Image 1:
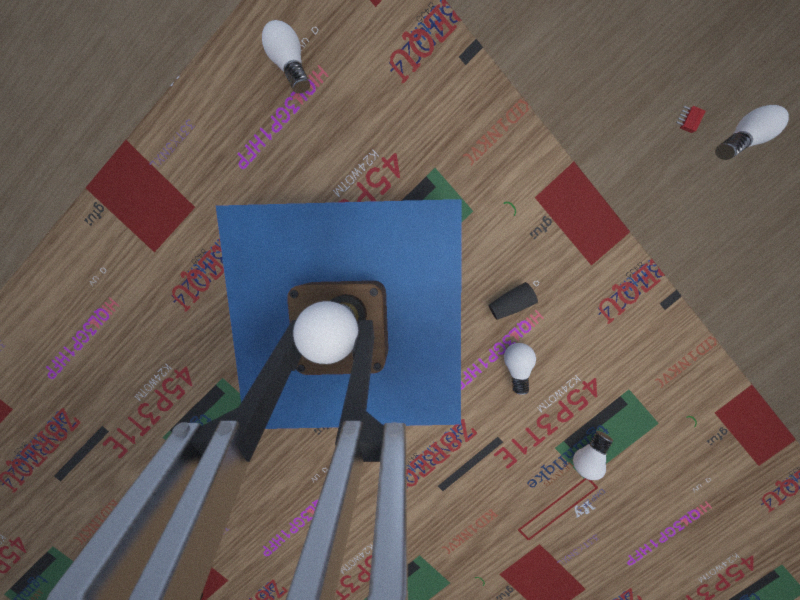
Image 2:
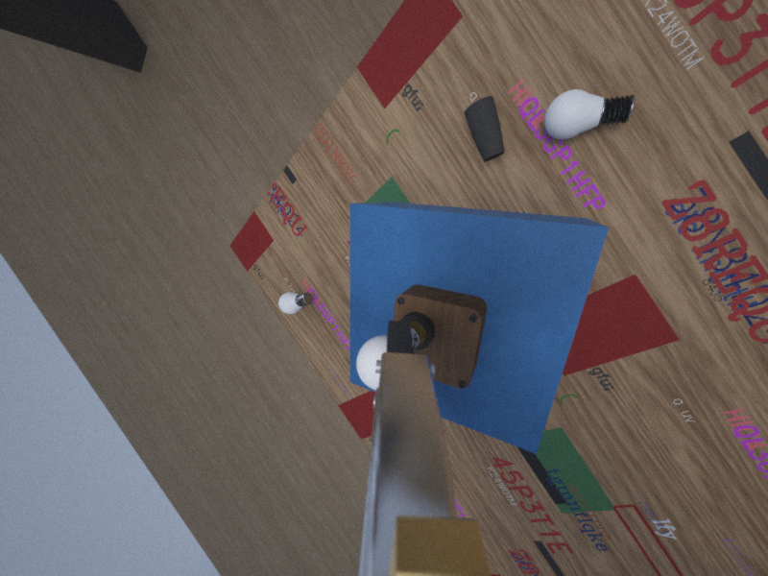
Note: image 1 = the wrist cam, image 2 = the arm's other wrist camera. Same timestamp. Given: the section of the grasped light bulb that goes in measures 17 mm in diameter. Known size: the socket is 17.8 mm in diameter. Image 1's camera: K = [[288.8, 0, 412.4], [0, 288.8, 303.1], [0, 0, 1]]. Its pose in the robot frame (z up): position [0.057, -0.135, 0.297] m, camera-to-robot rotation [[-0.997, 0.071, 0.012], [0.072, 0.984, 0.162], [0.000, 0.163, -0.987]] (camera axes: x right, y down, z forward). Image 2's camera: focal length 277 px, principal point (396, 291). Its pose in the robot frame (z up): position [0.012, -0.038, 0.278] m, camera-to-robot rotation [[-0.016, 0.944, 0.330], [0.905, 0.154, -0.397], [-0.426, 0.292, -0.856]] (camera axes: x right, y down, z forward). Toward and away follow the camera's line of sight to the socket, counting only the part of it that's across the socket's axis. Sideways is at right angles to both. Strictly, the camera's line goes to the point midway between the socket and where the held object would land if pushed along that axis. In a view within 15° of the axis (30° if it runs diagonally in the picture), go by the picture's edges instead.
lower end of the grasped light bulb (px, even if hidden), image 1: (341, 317)
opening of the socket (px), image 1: (344, 316)
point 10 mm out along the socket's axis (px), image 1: (340, 319)
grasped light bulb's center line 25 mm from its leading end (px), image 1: (332, 326)
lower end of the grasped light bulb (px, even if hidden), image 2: (408, 337)
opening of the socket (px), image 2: (414, 332)
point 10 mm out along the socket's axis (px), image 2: (408, 339)
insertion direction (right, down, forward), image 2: [0.43, -0.29, 0.86]
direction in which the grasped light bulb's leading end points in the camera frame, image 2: [0.42, -0.25, 0.87]
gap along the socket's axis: 8.2 mm
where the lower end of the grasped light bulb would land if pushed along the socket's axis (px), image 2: (412, 332)
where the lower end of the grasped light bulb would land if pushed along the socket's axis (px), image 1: (344, 314)
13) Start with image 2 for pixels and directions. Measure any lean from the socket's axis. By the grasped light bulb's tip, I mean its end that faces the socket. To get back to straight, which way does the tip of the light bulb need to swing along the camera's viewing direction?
Toward the camera
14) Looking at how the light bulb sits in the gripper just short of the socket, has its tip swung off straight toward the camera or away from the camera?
Its tip has swung 2° away from the camera.
